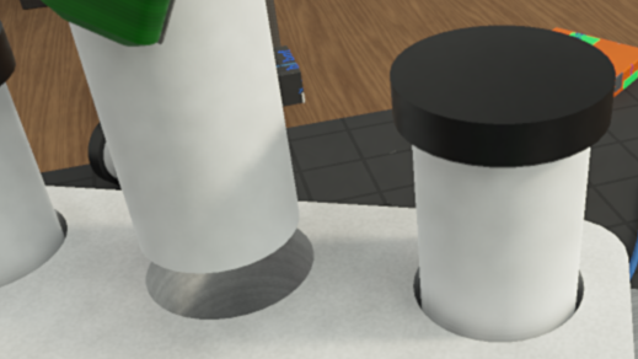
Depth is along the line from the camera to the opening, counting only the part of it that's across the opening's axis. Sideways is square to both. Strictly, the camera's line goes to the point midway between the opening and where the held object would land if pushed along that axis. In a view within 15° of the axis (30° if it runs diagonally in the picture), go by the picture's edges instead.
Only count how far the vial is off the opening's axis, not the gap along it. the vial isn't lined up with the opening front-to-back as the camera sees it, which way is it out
forward, toward the camera
